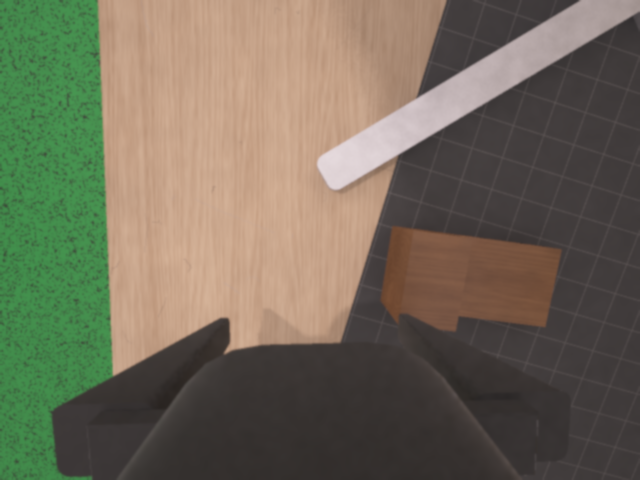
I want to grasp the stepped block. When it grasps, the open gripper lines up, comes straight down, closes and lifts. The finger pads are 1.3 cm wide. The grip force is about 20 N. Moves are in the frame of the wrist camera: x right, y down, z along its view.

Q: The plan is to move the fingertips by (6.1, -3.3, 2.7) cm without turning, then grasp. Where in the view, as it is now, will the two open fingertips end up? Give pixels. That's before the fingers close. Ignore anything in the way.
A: (352, 257) and (493, 254)

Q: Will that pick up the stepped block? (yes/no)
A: yes
